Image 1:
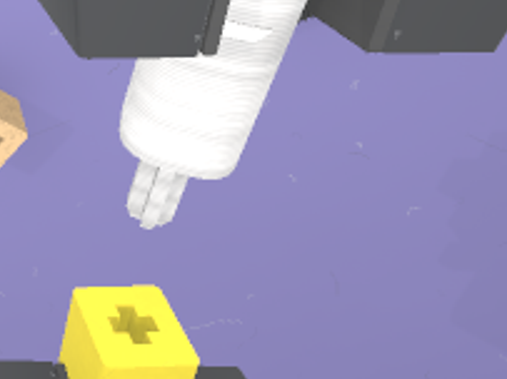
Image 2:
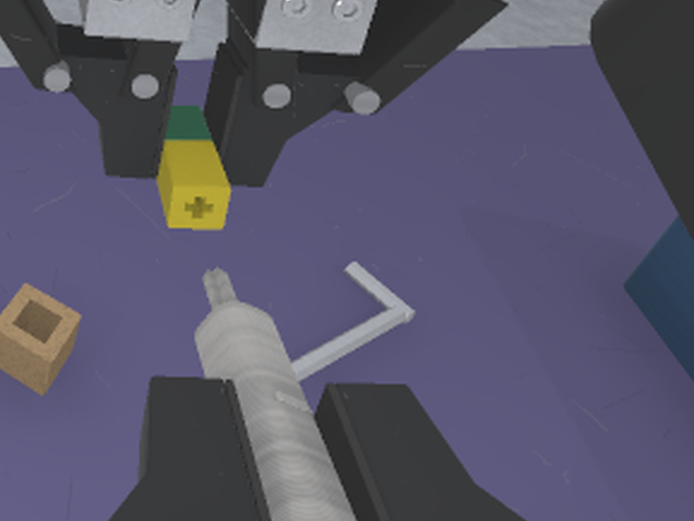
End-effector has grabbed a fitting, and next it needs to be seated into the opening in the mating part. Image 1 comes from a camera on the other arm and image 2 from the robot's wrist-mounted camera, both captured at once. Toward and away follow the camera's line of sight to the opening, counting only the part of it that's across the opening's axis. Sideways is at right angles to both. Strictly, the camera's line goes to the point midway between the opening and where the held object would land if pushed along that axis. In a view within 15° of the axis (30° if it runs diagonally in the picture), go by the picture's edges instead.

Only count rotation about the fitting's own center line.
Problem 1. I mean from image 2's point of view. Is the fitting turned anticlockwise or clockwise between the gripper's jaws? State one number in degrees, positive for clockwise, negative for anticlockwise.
+26
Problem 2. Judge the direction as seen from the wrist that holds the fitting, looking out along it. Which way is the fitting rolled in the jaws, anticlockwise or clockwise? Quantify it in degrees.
26° clockwise
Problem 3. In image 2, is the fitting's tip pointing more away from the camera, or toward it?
away
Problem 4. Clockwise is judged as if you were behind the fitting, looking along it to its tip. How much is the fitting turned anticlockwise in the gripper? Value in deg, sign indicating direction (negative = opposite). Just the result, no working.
-26
